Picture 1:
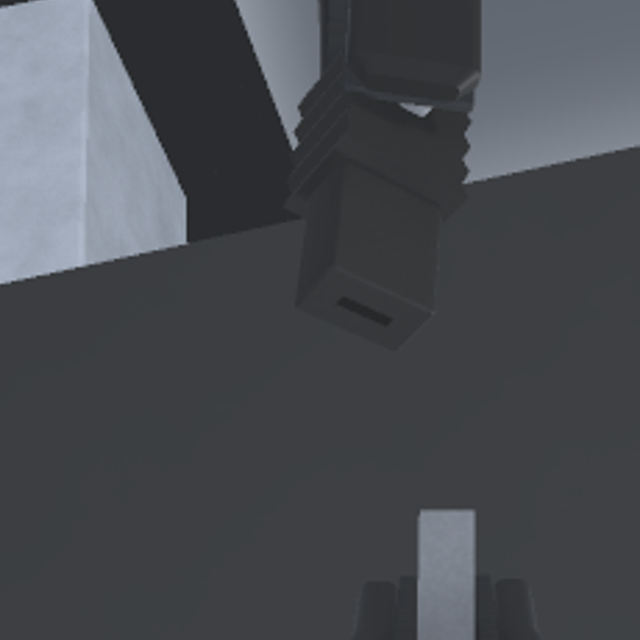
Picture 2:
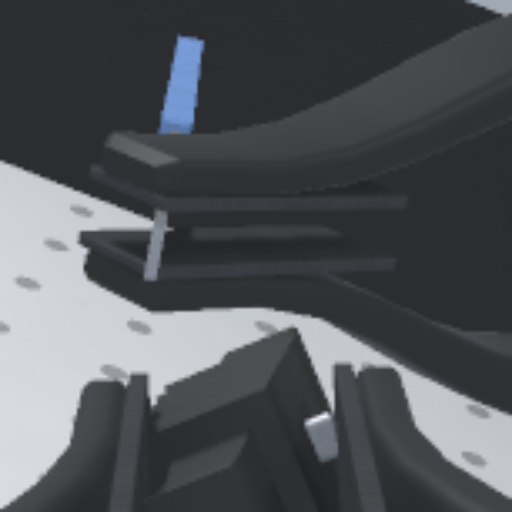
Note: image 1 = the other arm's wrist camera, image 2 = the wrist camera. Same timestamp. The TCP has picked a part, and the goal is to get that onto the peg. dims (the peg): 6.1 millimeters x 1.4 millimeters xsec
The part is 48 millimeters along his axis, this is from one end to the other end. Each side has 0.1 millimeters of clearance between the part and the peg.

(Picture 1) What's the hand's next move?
Tilt the part's rear end 9° nearer to the camera, pivoting on its leading end. Roll it 34° clockwise, as seen from its rear end. Shift the part 10 mm to the right and 16 mm further from the camera. Then slide it straight on.
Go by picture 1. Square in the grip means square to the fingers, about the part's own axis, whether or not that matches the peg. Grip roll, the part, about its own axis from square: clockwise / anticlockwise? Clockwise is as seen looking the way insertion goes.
anticlockwise
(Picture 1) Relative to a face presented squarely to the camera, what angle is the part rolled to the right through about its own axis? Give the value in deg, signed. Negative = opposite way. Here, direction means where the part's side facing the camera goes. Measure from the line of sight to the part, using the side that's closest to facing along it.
28
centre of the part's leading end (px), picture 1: [364, 311]
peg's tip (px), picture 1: [447, 512]
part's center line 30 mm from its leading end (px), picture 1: [382, 124]
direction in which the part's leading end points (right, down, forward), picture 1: [0.02, 0.75, -0.66]
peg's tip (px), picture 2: [154, 253]
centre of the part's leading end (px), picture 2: [284, 396]
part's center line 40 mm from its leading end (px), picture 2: [225, 508]
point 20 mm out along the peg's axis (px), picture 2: [147, 296]
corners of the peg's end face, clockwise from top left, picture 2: [153, 225], [165, 227], [155, 280], [143, 278]
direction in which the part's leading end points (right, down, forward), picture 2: [0.10, -0.07, 0.99]
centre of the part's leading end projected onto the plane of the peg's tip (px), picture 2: [280, 353]
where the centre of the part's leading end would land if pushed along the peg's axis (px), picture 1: [358, 447]
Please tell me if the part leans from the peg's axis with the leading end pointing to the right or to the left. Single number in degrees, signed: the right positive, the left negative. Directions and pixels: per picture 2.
9
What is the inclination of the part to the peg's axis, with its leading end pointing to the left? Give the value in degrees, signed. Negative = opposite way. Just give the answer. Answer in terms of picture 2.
-9
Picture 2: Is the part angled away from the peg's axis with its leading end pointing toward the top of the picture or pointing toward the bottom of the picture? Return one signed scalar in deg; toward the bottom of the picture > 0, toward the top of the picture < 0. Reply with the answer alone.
3
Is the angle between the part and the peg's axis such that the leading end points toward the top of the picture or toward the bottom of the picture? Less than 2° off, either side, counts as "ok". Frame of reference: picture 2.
down
